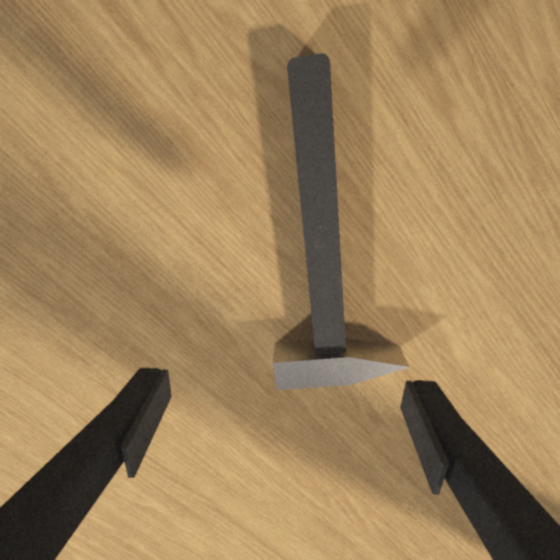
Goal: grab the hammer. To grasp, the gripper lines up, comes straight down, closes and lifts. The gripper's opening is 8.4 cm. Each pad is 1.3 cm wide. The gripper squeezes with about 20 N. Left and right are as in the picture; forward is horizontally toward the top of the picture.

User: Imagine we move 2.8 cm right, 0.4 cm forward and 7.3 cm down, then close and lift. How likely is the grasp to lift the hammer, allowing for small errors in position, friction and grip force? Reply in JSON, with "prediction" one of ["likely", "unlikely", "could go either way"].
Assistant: {"prediction": "could go either way"}
